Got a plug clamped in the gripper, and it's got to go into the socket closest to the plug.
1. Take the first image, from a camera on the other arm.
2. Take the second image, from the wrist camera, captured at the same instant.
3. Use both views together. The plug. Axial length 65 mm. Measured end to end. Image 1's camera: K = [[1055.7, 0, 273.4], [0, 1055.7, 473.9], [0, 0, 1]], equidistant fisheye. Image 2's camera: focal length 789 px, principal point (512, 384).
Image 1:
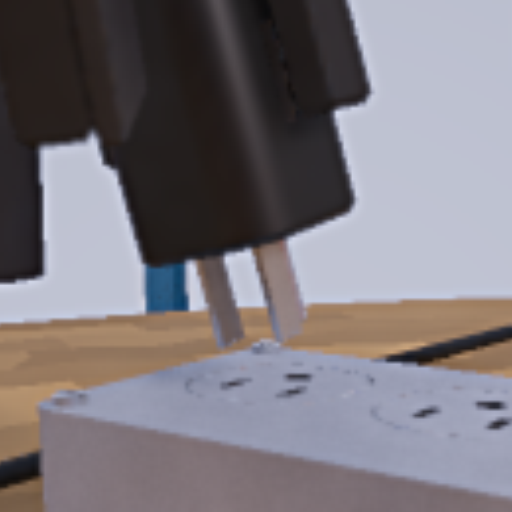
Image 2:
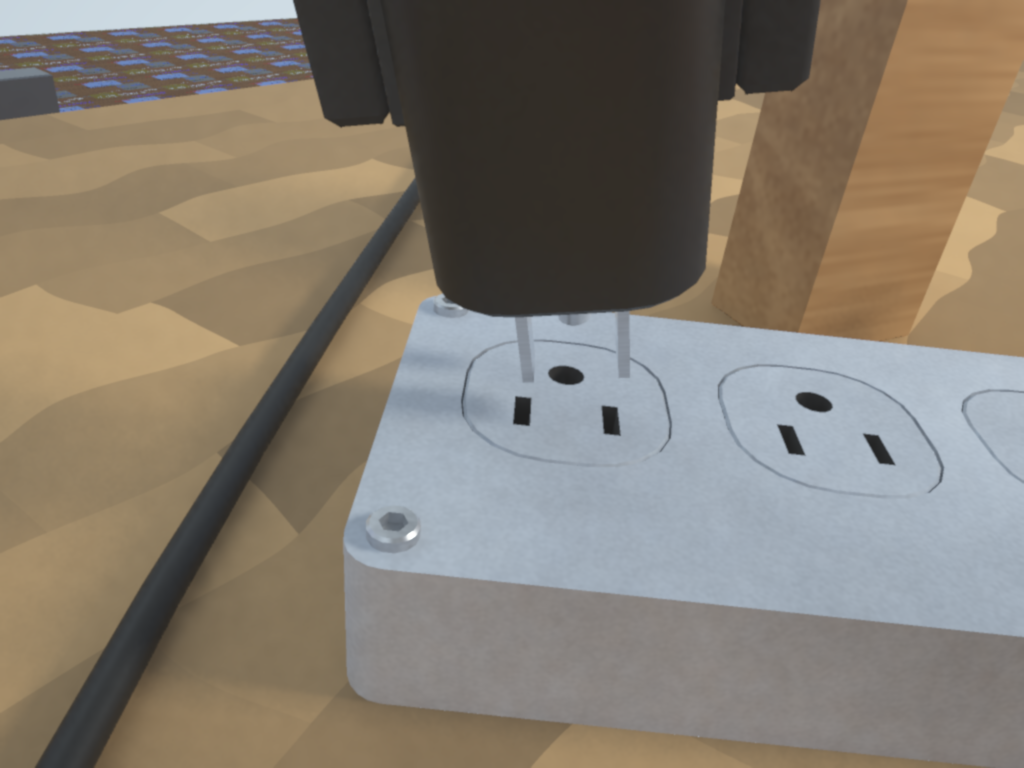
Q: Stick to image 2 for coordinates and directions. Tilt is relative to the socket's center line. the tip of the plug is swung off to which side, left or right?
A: right
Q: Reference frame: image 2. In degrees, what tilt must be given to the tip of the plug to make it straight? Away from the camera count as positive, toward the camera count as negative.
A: -11°
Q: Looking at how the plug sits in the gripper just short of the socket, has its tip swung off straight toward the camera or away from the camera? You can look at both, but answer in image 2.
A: Its tip has swung 11° away from the camera.
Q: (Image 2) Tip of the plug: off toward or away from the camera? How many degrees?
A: Away, 11°
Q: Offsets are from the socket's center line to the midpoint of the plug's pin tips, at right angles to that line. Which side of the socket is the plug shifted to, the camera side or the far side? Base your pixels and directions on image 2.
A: The camera side, 0.8 mm.
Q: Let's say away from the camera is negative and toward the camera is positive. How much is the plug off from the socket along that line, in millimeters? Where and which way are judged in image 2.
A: +0.8 mm
